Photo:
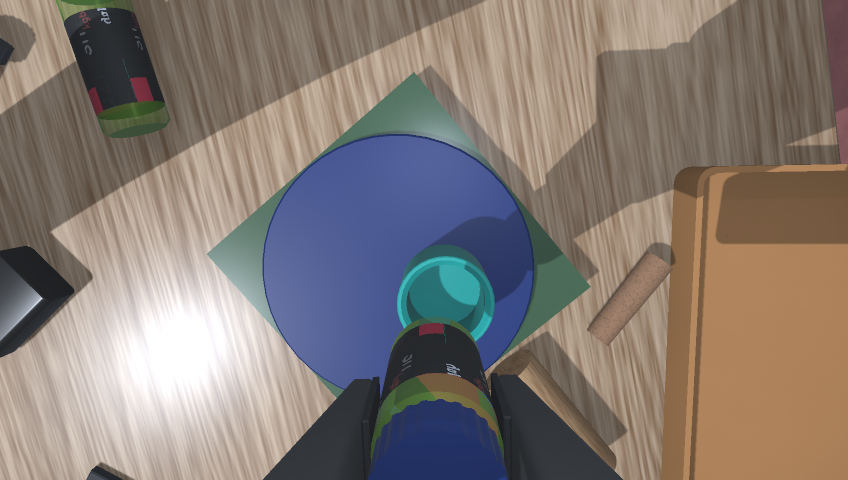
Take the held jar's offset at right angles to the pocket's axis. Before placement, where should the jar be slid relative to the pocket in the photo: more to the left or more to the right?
It should be slid more to the right.

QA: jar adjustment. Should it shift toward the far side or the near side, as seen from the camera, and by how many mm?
Near side, 6.1 mm

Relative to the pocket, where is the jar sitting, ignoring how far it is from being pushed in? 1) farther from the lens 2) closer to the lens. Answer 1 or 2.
1

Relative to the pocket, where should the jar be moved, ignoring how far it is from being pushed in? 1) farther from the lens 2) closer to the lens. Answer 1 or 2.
2
